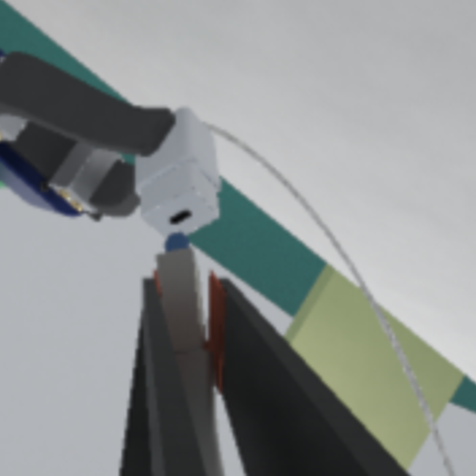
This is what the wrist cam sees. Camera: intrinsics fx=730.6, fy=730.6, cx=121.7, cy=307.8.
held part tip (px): (176, 234)
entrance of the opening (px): (180, 217)
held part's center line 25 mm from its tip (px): (180, 303)
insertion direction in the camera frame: [0.00, -0.76, 0.64]
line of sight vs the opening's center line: 43°
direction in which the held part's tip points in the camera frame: [0.00, -0.76, 0.64]
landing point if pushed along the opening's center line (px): (174, 212)
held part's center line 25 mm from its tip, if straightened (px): (180, 303)
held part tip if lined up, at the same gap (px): (181, 239)
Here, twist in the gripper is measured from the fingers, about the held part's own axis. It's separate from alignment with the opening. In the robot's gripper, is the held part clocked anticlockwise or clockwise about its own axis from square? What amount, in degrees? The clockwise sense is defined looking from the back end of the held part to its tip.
Unclear from this view: probably between 7° anticlockwise and 42° anticlockwise. A closer look or another angle would help.
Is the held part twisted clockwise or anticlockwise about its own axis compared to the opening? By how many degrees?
Hard to tell from this view: probably between 30° clockwise and 5° anticlockwise. I'd look again from closer, or from another side.
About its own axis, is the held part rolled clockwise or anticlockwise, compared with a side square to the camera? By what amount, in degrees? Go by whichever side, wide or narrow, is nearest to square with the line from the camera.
Can't tell exactly from this view: somewhere between 6° clockwise and 29° anticlockwise. A closer look or another angle would help.
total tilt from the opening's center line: 0°
